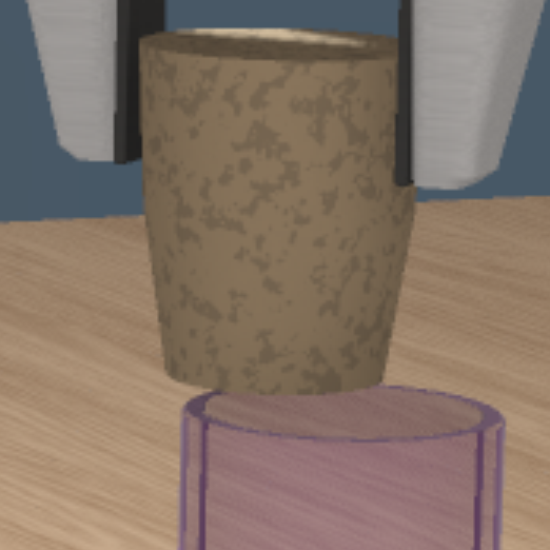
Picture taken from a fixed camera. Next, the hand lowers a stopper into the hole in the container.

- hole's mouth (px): (343, 411)
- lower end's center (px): (274, 374)
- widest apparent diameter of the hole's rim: 283 px
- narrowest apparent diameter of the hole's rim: 53 px
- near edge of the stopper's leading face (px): (272, 395)
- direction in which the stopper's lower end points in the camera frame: [-0.02, 0.99, 0.13]
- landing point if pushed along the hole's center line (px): (273, 398)
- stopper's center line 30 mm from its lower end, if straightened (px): (282, 83)
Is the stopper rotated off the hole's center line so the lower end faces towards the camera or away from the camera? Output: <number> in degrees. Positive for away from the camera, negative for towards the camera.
0
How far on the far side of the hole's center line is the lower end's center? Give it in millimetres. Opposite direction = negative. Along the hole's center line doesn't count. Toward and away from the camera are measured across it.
6
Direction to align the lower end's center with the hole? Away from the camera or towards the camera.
towards
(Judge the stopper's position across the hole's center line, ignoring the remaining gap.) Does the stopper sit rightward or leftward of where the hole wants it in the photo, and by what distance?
Leftward, 7 mm
